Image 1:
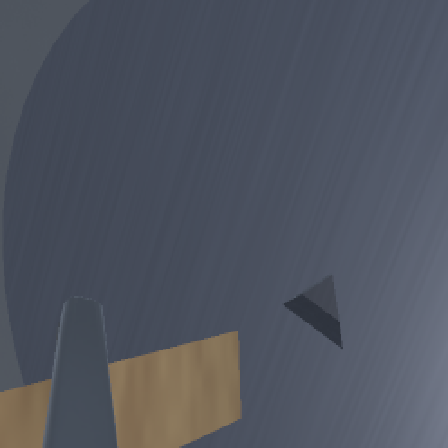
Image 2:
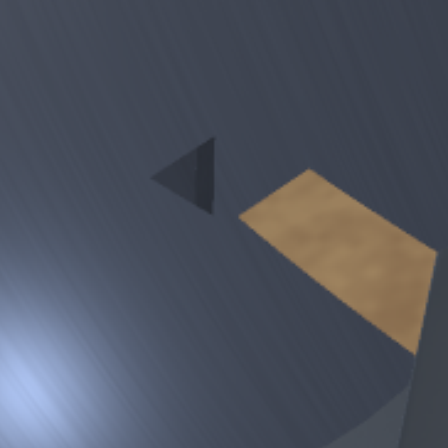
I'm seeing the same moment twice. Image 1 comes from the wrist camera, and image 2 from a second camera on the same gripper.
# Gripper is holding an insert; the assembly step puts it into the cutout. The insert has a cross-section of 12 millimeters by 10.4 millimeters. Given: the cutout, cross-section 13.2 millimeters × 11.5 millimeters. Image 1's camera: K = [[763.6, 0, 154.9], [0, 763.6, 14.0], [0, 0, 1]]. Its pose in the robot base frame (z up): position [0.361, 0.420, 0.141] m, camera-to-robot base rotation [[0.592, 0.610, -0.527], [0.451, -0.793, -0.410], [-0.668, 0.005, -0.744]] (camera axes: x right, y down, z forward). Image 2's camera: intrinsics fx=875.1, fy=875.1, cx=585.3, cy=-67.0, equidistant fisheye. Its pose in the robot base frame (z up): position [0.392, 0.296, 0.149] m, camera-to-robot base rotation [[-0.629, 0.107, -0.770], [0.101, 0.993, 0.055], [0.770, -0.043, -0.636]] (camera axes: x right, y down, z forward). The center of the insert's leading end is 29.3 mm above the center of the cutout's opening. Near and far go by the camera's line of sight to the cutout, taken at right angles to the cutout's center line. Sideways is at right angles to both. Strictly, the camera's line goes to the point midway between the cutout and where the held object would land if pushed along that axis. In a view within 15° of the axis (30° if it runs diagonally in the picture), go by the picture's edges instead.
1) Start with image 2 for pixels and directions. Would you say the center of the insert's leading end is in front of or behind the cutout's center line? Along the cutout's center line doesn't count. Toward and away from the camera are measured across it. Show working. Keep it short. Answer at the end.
Image 2: tip at (281, 211), cutout at (192, 176)
Image 1: tip at (219, 371), cutout at (318, 308)
Let g be the gap along the axis, d the offset away from image 2's camera, and s the offset downward in image 2
s ≈ -0.3 mm
In image 2 it looks 12.5 mm out along the axis: 0.45 g + 0.89 d = 12.5
In image 1 it looks 17.7 mm out along the axis: 0.59 g - 0.29 d - 0.76 s = 17.7
Solving: g = 29.2 mm, d = -0.7 mm
Final answer: In front
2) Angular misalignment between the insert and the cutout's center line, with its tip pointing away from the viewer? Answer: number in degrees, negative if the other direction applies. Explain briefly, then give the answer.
If it were straight, the insert would be seen about 33° from end-on
It's seen about 44° from end-on
Its tail end leans 44 - 33 = 11° away from the viewer, so its tip points toward the viewer
Final answer: -11
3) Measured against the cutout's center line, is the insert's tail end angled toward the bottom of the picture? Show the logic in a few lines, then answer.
Tip at (281, 211)
20 mm back along its center line: (378, 283)
If it were straight, that would be at (370, 246)
The difference has a component of 32.9 px toward the bottom of the picture
At about 8.4 px/mm, that's 32.9 / 8.4 = 3.9 mm
Its tail end leans asin(3.9 / 20) = 11° that way, so its tip points toward the top of the picture
Final answer: Yes
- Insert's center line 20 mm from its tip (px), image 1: (145, 396)
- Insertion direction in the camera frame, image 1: [0.67, 0.00, 0.74]
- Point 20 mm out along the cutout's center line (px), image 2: (252, 202)
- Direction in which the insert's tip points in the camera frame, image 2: [-0.79, -0.21, 0.58]
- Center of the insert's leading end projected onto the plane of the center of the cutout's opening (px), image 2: (189, 172)
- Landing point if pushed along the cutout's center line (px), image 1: (318, 313)
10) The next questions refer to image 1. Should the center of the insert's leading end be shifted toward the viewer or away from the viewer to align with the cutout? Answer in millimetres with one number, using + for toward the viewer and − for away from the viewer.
0.6
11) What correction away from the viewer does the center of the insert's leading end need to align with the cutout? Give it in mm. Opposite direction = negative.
-0.6
